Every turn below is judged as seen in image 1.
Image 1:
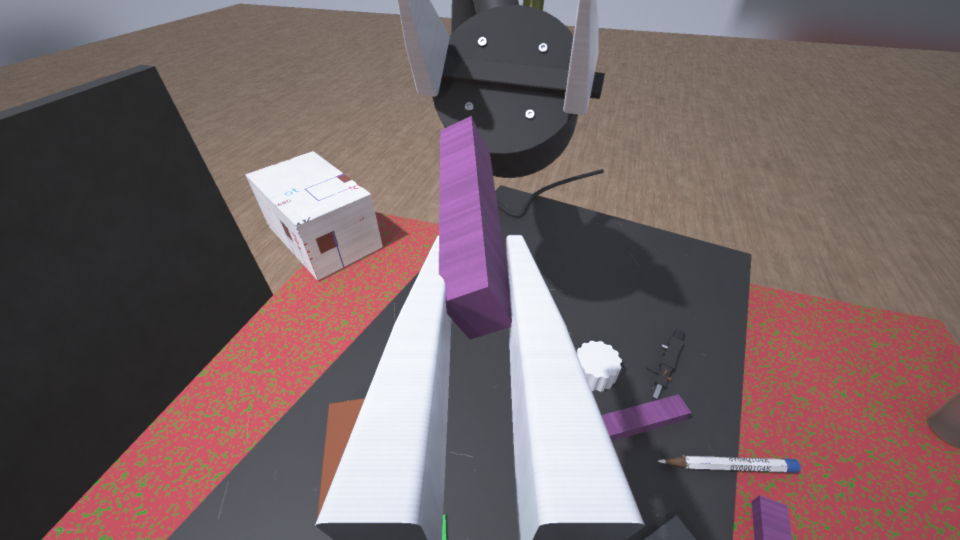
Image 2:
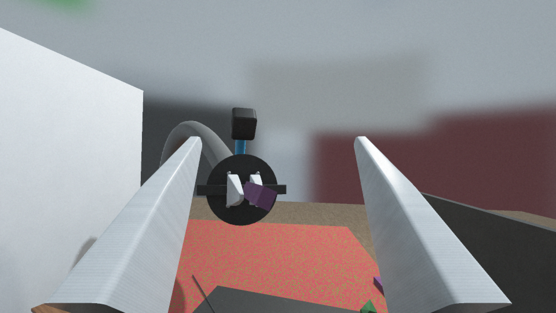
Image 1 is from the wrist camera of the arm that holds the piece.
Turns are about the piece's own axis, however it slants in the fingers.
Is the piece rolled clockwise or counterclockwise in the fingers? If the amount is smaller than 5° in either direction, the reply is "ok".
Counterclockwise
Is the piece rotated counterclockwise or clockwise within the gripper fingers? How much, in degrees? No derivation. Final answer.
Counterclockwise, 24.3°
